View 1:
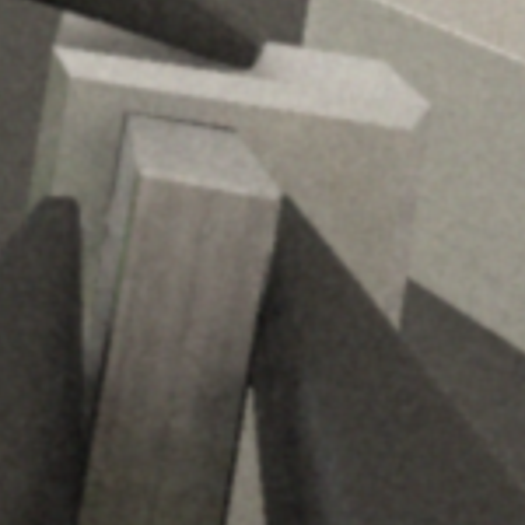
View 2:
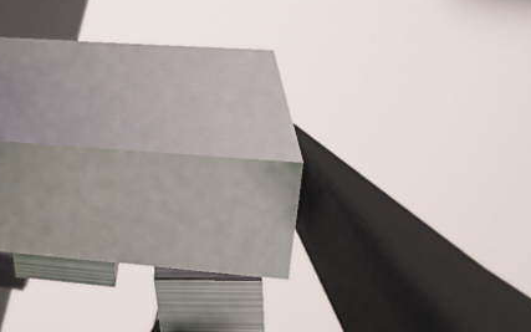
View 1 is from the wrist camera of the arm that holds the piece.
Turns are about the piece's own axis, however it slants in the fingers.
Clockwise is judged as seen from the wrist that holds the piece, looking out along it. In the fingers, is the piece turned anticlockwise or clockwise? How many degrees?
clockwise, 11.2°
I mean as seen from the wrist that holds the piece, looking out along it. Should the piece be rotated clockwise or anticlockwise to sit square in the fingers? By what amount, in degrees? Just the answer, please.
anticlockwise, 11.2°
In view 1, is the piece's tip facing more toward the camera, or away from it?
away
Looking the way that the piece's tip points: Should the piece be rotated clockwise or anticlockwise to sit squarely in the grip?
anticlockwise
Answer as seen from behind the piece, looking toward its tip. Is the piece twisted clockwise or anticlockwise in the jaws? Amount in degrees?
clockwise, 11.2°
